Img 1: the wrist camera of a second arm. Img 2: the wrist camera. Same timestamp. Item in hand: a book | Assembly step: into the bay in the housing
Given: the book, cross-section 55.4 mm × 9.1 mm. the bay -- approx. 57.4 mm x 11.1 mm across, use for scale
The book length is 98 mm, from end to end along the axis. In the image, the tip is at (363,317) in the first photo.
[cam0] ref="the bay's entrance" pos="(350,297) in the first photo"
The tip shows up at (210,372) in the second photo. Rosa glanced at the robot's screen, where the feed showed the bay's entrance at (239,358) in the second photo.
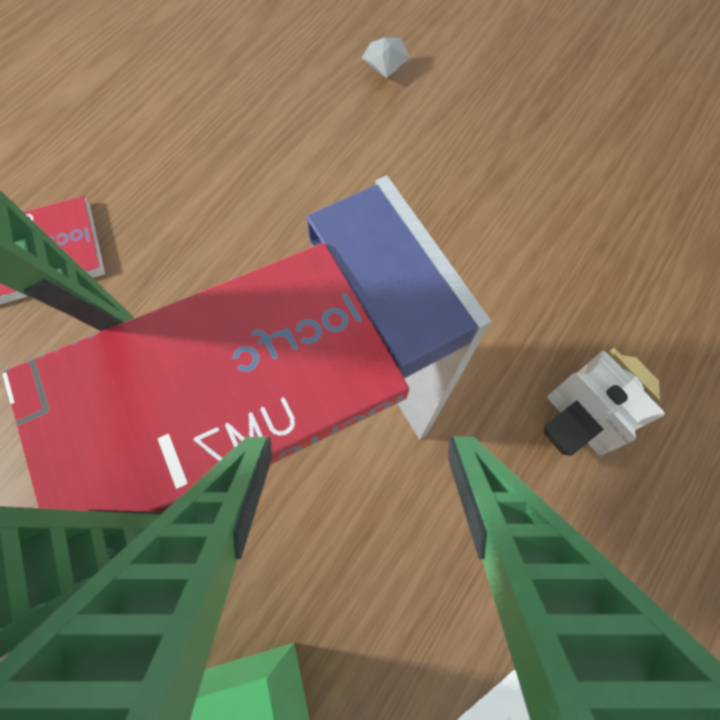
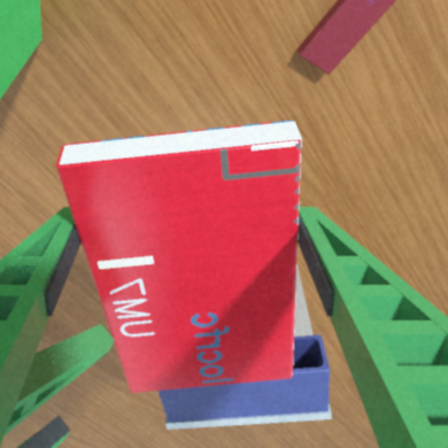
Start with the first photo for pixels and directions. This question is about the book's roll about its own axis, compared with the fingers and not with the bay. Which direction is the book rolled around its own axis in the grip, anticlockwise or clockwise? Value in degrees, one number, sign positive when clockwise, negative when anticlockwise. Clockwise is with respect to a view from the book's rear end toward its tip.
-2
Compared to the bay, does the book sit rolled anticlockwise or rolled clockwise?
Anticlockwise
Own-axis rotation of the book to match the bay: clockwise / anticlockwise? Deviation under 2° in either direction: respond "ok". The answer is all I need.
Clockwise
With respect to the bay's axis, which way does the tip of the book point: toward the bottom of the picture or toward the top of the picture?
Down
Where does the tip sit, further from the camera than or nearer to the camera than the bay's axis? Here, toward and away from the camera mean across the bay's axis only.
Nearer
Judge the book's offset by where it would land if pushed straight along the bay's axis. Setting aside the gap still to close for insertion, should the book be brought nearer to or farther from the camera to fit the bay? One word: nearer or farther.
farther
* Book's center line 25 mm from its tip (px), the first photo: (287,351)
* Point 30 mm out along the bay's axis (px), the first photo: (265,339)
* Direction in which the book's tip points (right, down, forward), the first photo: [0.89, -0.41, 0.21]
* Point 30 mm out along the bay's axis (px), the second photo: (231,303)
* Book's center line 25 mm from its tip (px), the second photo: (204,330)
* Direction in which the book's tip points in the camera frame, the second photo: [0.10, 0.82, 0.57]
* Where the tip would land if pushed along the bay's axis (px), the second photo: (210,375)
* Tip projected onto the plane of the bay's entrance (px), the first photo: (367,315)
